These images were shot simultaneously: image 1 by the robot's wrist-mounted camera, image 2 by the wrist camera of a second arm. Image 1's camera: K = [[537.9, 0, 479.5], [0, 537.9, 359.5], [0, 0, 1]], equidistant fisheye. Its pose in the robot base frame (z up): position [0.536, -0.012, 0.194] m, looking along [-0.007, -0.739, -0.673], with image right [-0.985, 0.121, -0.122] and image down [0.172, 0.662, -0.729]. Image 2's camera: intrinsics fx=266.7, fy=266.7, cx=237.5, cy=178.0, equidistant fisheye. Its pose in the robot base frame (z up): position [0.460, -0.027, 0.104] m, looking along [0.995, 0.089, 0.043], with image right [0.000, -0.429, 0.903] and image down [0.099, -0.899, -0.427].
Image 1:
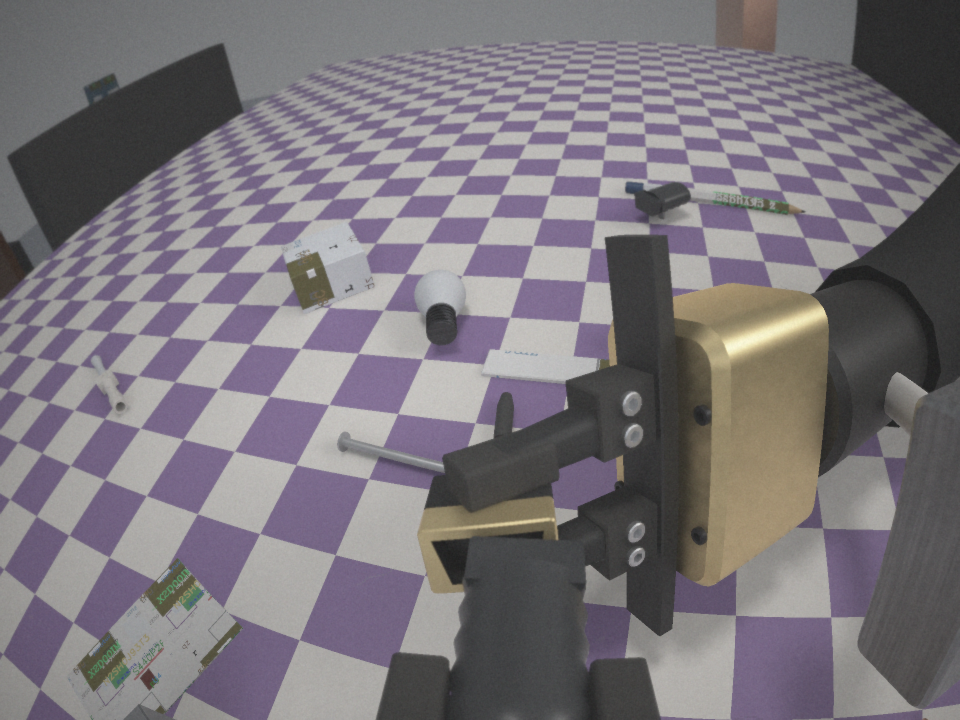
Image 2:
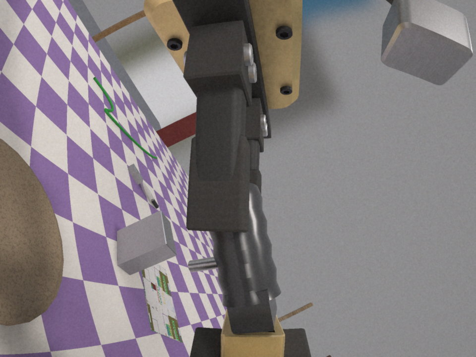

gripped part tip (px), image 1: (525, 556)
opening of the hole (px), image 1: (490, 559)
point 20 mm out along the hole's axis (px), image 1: (486, 626)
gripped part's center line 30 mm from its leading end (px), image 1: (519, 688)
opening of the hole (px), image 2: (251, 319)
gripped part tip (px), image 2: (257, 322)
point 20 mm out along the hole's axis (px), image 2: (253, 258)
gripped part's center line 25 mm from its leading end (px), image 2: (241, 239)
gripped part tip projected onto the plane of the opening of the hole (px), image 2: (256, 327)
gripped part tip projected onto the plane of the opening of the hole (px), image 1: (525, 551)
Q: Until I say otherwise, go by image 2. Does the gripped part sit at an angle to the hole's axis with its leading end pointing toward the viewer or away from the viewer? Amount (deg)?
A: toward, 3 deg
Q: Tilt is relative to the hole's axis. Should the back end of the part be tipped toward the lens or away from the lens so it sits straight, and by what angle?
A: Toward the lens, 3°
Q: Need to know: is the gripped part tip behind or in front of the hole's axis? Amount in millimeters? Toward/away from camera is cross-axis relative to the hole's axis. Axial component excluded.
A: in front, 7.2 mm
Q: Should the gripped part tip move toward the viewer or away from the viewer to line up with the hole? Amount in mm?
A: away, 7.2 mm
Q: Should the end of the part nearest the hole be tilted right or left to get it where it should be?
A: left
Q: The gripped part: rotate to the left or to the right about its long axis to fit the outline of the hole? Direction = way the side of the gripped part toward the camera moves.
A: right
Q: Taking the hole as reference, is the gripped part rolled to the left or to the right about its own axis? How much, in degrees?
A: left, 9 deg
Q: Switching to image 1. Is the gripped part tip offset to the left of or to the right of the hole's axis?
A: right
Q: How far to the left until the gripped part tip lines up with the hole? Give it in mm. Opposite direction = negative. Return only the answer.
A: 7.0
